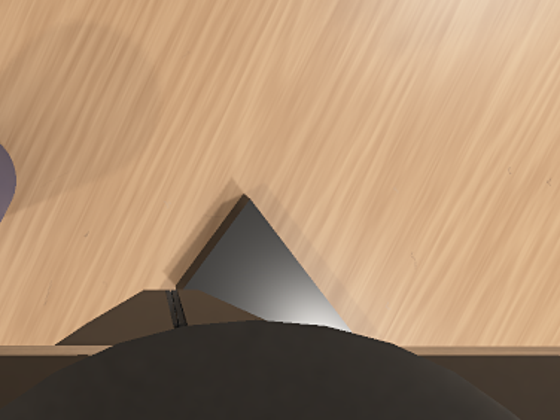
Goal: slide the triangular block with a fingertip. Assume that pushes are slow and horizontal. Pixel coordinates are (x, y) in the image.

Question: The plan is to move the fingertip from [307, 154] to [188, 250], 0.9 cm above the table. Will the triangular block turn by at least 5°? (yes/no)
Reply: yes
